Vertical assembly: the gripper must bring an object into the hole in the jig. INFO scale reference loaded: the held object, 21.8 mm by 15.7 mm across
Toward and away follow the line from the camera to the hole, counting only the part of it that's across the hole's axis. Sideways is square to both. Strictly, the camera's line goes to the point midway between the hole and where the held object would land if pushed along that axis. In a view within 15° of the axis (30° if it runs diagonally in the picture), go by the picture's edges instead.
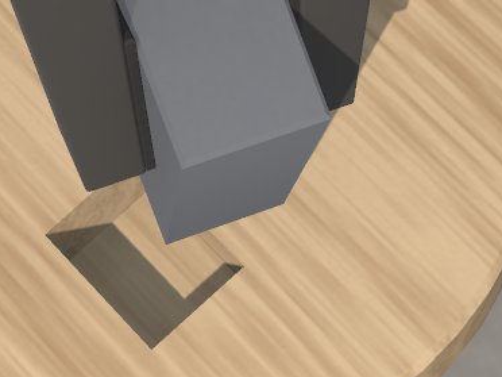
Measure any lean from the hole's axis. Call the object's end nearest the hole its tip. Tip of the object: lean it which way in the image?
Right
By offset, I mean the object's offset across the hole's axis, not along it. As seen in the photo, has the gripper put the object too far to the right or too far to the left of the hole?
It has put it too far to the right.
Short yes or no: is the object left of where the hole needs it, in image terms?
No
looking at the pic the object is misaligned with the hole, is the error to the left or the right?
to the right
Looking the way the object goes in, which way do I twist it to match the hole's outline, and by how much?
Counterclockwise, 21°
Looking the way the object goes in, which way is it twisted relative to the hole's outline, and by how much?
Clockwise, 21°
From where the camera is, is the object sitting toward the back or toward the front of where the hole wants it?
back
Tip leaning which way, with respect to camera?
Away from the camera.
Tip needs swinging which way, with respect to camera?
Toward the camera.
